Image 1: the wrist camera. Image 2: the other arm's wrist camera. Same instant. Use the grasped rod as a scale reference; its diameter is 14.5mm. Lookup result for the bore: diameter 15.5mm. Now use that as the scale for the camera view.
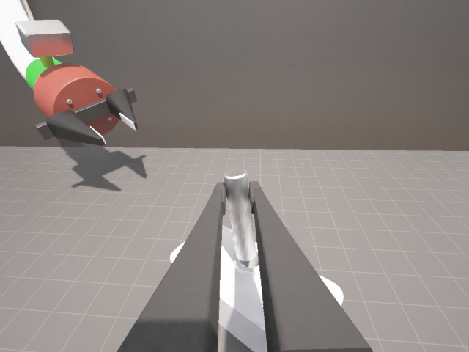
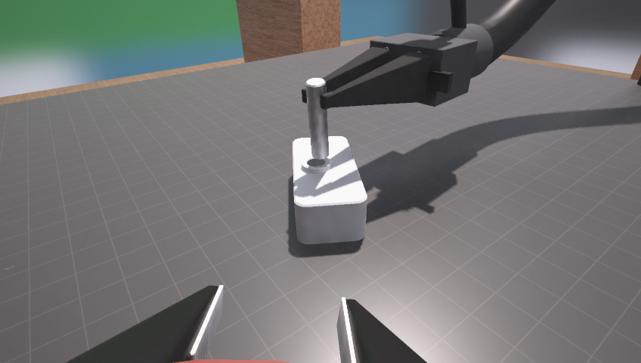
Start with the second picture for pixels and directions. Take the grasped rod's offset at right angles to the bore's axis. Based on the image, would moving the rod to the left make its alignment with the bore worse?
No

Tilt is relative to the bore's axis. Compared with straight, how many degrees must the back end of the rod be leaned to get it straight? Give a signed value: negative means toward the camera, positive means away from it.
+9°

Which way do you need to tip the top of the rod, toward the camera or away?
away

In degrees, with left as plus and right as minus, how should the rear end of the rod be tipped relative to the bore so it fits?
-2°
